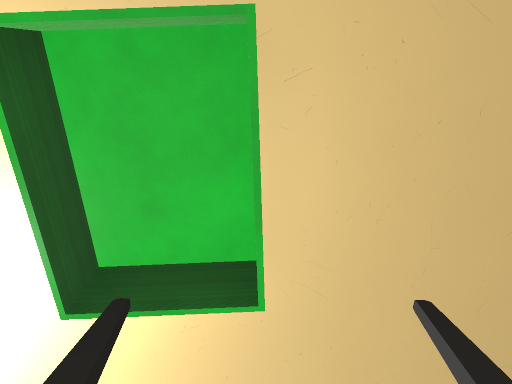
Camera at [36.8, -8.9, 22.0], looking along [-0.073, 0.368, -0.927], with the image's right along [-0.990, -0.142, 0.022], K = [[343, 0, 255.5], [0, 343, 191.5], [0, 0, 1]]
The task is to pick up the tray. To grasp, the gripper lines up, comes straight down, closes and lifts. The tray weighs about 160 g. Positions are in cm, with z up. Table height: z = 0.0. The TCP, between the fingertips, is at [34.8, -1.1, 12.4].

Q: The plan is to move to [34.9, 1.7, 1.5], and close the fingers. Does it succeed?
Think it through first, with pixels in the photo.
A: Open fingertips: [181, 225] and [328, 226]
Their height above the table: 1.5 cm
Way in: clear.
The fingers overlap it by 3.5 cm from their tips.
Width at the pads: 0.3 cm
Once gripped, the pads press on it head-on.
Weight: about 160 g
Center of mass: [157, 168], 7.5 cm horizontally from the middle of where it's gripped
The pads can hold that.
Answer: Yes.

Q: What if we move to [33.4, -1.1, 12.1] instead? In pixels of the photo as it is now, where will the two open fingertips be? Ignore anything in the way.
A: [174, 301] and [448, 302]

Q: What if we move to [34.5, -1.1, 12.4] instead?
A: [139, 301] and [422, 303]

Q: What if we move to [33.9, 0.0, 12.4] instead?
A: [156, 329] and [429, 330]
